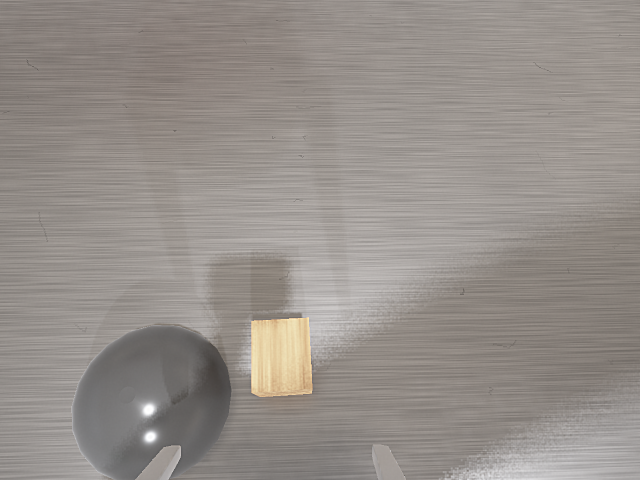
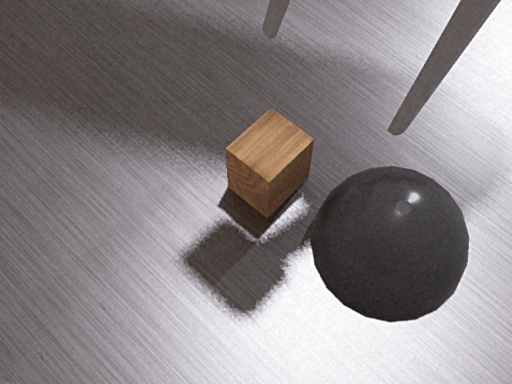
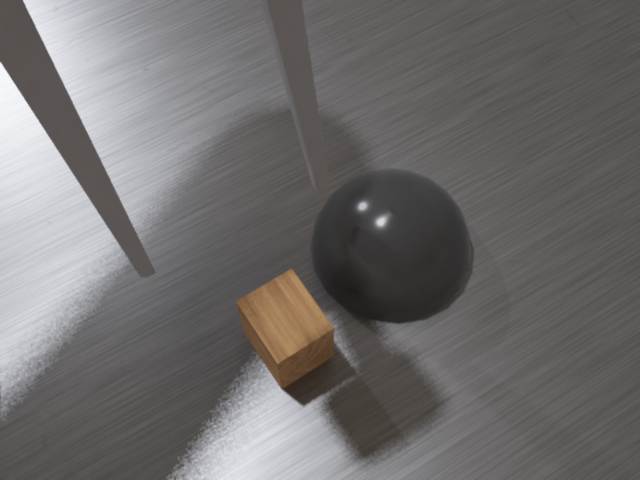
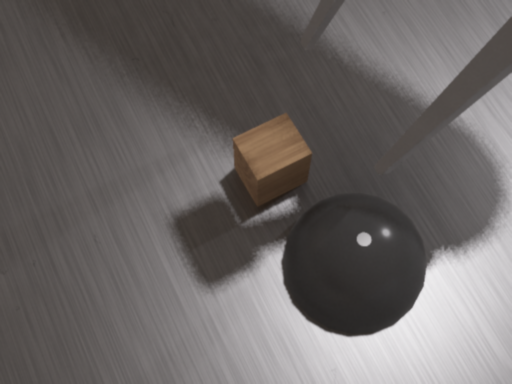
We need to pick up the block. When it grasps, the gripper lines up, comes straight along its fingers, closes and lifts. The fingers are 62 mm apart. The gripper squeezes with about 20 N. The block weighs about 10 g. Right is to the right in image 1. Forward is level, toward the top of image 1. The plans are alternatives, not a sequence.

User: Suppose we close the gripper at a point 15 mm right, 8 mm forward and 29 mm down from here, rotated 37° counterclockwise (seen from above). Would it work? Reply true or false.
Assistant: false

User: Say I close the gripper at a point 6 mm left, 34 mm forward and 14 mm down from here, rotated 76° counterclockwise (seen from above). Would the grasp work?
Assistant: Yes

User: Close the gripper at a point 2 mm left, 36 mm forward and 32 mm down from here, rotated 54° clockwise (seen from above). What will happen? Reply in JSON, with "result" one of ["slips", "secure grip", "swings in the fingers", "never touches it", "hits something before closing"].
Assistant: {"result": "secure grip"}

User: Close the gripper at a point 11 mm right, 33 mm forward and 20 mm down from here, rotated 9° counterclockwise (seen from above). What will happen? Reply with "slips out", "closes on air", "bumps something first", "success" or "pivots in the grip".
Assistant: success

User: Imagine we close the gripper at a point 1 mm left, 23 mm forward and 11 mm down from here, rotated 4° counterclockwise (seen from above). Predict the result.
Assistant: It's held firmly, and lifts cleanly.

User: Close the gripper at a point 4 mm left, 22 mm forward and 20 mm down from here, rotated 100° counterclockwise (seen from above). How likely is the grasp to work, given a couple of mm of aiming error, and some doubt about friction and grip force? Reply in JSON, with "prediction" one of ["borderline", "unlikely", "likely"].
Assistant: {"prediction": "likely"}
